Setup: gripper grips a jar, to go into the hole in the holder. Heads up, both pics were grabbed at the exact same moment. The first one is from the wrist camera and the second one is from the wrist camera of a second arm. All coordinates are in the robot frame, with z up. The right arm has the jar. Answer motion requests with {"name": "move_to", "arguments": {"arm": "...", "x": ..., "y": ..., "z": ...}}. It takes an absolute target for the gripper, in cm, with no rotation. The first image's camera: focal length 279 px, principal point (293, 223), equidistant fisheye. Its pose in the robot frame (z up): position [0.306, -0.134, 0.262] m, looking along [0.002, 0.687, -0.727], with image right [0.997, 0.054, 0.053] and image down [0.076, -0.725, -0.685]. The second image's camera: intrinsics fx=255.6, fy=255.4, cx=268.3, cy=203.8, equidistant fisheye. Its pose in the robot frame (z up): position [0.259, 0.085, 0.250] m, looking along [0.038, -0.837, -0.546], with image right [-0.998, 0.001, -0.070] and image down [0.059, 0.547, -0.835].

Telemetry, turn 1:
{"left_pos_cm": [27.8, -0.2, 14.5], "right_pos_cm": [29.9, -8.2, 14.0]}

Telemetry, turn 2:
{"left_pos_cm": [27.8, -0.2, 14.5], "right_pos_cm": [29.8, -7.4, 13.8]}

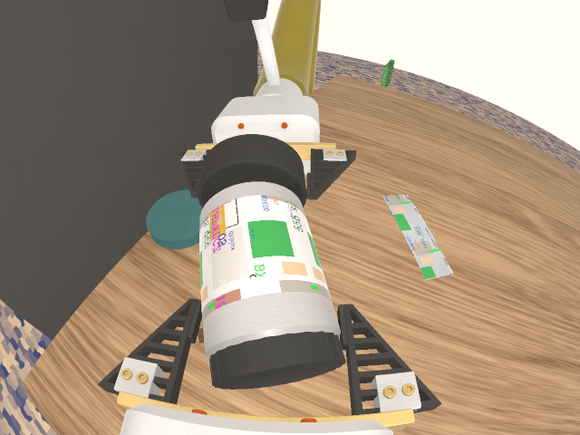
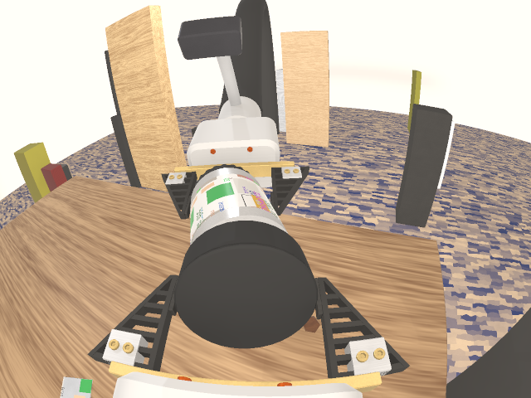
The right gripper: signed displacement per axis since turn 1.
[-0.1, 0.8, -0.2]
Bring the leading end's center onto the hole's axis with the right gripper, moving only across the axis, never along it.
{"name": "move_to", "arguments": {"arm": "right", "x": 29.8, "y": -7.4, "z": 13.8}}
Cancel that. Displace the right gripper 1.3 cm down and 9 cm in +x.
{"name": "move_to", "arguments": {"arm": "right", "x": 38.8, "y": -7.4, "z": 12.5}}
